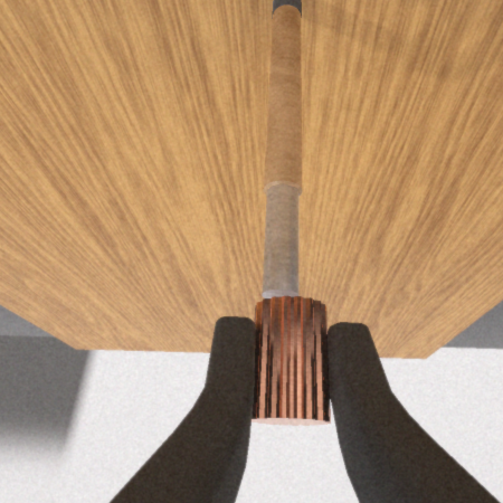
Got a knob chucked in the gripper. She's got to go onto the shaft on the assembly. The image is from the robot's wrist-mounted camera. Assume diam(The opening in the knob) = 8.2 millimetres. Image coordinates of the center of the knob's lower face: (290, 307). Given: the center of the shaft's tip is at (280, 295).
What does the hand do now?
Move the knob 2.3 mm left. Then guide it straight on.

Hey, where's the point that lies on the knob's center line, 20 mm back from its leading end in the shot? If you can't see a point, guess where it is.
(289, 418)

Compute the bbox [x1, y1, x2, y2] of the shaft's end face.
[262, 289, 298, 301]

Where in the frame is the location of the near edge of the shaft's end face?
(280, 289)

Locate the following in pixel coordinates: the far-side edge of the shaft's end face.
(280, 301)

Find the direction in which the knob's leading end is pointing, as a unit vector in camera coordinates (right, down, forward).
[0.03, -0.81, 0.59]

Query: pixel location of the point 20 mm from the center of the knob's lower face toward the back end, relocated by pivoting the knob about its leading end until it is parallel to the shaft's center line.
(289, 418)

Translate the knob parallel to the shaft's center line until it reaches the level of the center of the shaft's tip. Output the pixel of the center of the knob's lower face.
(291, 295)
